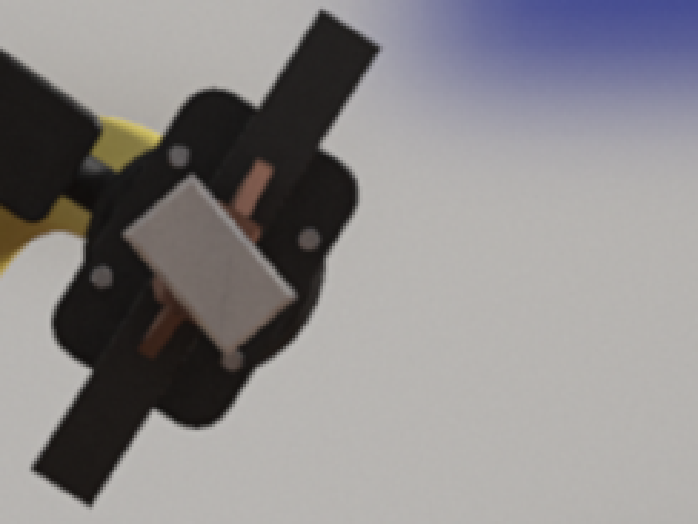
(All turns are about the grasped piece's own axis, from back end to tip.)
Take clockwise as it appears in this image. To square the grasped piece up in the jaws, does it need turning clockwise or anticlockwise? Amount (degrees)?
17° anticlockwise

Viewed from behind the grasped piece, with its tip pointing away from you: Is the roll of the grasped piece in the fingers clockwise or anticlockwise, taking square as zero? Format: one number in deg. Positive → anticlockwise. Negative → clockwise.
17

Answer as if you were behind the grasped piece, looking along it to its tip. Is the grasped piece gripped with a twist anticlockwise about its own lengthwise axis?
Yes
